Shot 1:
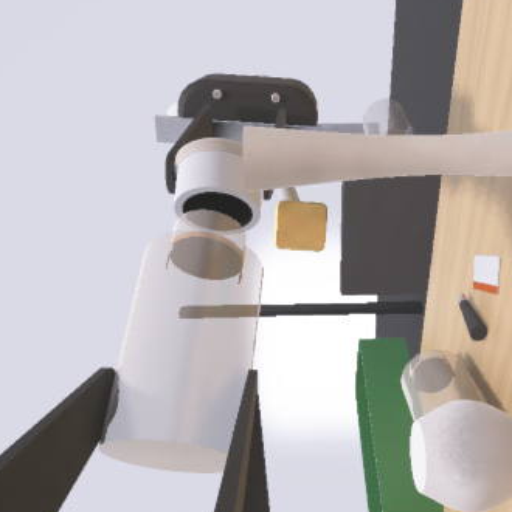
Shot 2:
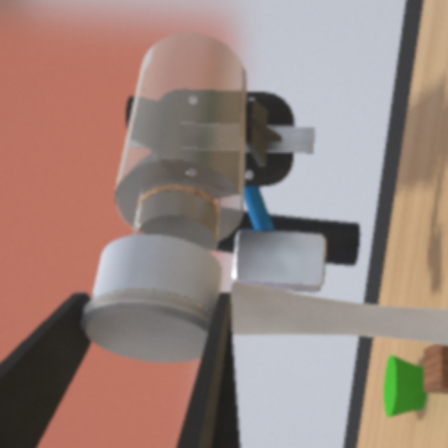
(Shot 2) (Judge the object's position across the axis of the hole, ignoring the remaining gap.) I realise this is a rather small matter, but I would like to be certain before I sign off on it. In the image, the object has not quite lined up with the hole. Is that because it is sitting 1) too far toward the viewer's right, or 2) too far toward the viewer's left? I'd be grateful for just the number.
1
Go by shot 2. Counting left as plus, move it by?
3 mm
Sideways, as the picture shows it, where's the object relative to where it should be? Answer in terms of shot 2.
Too far right
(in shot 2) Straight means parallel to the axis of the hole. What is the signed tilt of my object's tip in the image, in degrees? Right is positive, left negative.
2°
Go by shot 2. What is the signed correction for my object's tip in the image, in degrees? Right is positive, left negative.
-2°
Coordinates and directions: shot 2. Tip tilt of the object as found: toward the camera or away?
As found, the tip is tilted 7° toward the camera.
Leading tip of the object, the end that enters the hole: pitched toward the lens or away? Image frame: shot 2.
Toward the lens
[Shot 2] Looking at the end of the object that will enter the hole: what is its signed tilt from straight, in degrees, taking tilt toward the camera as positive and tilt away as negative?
7°
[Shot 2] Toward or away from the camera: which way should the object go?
Toward the camera
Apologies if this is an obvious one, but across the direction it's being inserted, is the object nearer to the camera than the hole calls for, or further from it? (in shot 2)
further
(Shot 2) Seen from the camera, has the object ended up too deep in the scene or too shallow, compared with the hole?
Too deep
